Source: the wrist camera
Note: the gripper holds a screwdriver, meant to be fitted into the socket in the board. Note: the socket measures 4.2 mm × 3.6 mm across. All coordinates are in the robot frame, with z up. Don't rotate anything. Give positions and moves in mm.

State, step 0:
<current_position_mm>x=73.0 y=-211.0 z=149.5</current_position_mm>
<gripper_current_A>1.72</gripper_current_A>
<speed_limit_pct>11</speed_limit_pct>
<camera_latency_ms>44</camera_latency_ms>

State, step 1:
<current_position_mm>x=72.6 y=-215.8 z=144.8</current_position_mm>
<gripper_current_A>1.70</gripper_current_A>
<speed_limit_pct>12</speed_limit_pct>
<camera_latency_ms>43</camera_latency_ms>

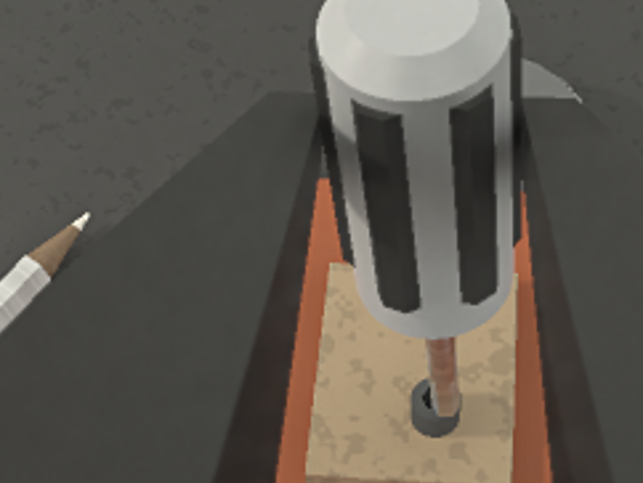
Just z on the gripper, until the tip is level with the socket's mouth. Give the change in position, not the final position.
x=0.0 y=0.0 z=-1.3
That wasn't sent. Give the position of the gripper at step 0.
x=73.0 y=-211.0 z=149.5
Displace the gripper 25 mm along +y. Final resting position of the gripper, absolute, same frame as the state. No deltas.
x=72.6 y=-190.8 z=144.8
